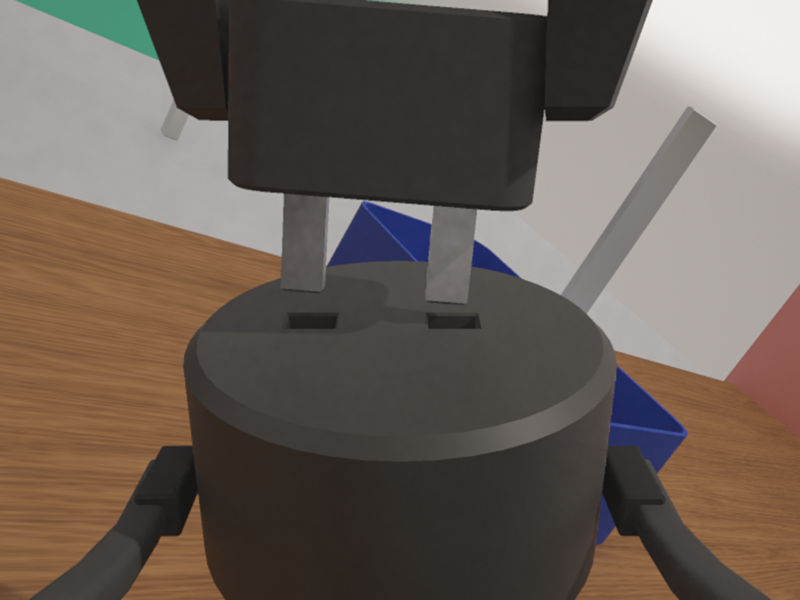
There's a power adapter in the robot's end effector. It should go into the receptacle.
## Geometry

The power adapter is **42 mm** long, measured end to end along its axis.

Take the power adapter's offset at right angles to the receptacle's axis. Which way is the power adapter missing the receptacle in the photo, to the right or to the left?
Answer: It's missing it to the left.

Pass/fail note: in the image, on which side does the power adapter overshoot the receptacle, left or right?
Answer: Left

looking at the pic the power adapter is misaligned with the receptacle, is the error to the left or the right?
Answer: to the left

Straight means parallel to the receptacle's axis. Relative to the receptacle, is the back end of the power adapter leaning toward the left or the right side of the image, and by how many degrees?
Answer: Toward the right side, 5 degrees

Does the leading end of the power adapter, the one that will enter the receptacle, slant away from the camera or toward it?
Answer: toward

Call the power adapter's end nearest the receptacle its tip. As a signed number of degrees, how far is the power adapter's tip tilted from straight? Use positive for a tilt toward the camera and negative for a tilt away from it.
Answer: +4°

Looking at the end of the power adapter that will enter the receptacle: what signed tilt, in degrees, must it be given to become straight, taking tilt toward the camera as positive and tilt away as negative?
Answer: -4°
